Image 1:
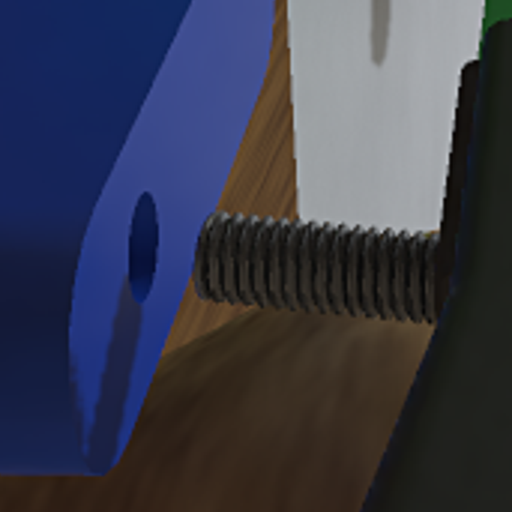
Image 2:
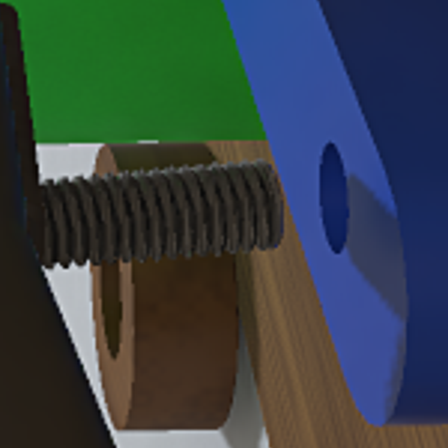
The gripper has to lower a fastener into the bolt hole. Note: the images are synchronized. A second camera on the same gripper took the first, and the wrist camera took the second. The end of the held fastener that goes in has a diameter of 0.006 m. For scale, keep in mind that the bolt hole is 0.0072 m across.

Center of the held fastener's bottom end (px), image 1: (208, 255)
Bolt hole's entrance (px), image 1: (143, 247)
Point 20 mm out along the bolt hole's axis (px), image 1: (449, 252)
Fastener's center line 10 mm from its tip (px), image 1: (358, 270)
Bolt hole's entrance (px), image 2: (333, 197)
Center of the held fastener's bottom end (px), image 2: (269, 204)
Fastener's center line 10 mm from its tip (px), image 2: (120, 217)
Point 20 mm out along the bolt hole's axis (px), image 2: (28, 204)
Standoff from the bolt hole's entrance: 4.3 mm
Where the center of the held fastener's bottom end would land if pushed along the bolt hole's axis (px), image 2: (335, 202)
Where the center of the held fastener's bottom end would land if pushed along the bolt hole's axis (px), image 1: (141, 254)

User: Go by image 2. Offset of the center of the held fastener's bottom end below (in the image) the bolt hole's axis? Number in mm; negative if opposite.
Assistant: 0.3

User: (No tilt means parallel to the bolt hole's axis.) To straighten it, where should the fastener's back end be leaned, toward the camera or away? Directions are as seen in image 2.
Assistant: It should be leaned away from the camera.

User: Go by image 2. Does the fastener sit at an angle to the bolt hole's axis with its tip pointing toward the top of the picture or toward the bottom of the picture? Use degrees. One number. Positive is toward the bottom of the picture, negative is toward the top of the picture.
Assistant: -3.7

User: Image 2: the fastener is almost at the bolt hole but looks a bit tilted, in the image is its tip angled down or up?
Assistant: its tip is angled up.

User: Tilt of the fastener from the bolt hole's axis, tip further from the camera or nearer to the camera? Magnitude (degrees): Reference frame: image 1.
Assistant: Further, 4.7°

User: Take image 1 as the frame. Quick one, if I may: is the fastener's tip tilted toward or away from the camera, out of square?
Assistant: Away
